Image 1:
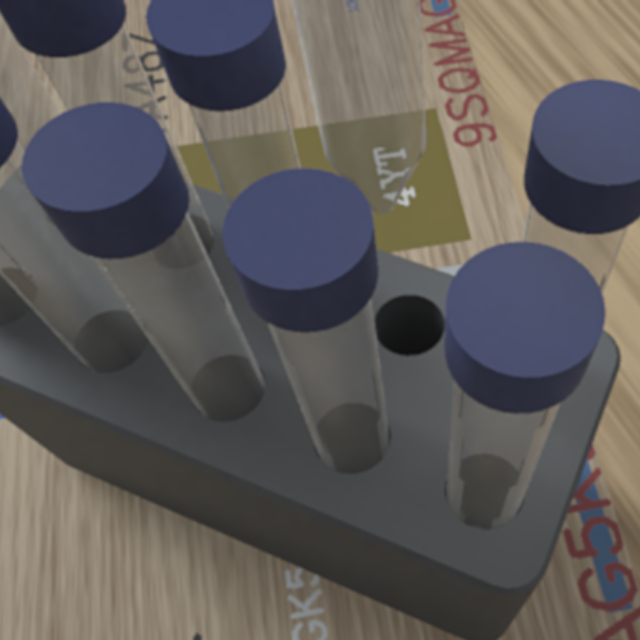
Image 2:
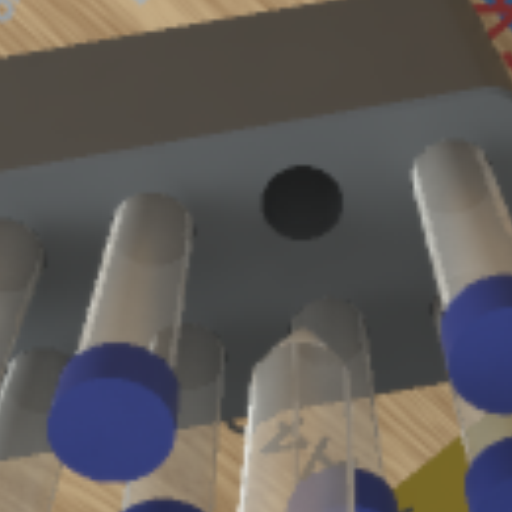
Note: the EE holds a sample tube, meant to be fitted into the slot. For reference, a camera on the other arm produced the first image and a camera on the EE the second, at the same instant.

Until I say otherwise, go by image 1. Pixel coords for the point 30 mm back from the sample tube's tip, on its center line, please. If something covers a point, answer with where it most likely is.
(360, 30)
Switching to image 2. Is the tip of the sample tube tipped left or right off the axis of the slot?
right
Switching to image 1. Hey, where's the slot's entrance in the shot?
(409, 324)
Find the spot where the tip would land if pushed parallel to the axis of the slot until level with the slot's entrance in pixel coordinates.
(394, 338)
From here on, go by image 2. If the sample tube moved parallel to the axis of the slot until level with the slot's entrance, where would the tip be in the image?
(298, 225)
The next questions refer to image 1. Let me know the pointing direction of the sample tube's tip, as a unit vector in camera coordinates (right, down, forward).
[0.03, 0.43, 0.90]
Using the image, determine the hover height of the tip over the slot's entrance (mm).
40.8 mm
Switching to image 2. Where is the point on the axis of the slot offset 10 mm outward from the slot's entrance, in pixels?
(303, 227)
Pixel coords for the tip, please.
(302, 339)
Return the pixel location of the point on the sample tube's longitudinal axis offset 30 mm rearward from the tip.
(298, 456)
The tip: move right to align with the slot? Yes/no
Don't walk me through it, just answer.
yes
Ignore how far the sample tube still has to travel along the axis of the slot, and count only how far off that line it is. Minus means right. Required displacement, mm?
-0.9 mm
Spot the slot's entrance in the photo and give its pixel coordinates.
(302, 203)
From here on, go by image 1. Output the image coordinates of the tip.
(382, 205)
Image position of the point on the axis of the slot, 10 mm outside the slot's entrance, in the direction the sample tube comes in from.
(408, 298)
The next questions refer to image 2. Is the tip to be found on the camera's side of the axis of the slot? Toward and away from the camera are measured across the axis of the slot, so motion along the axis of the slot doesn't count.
no
